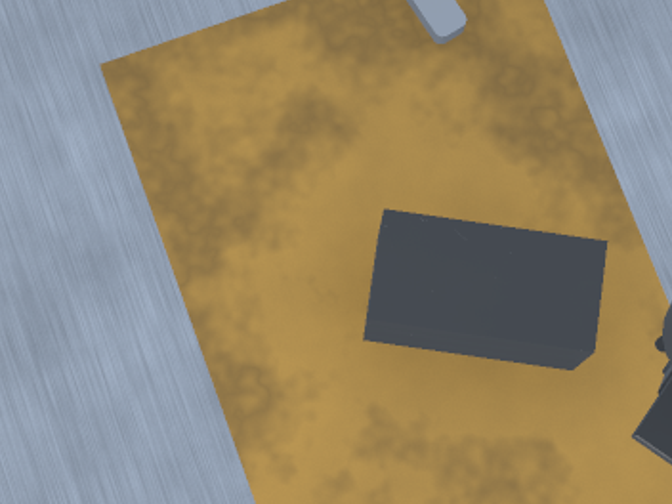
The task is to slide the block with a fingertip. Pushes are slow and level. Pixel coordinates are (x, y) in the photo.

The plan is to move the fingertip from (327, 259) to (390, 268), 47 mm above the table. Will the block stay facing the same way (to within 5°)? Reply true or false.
true

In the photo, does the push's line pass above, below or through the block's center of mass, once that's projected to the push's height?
Through it

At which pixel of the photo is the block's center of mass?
(480, 292)

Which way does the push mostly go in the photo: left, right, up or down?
right
